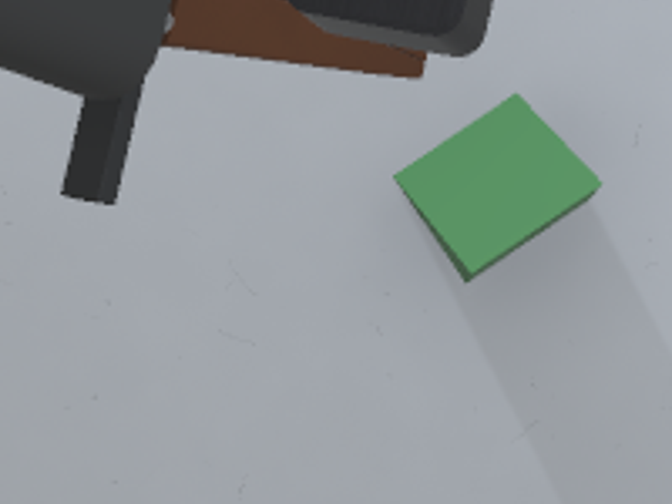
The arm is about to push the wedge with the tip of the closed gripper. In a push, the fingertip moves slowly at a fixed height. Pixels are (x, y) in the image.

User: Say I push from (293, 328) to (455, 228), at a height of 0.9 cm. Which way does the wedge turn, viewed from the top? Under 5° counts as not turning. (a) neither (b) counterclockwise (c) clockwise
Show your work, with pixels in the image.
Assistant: In the image, it goes mostly right.
The center of mass is at (504, 198).
The push's line passes through the center of mass.
Pushing right, through the center of mass, slides it with almost no turn.
Answer: a
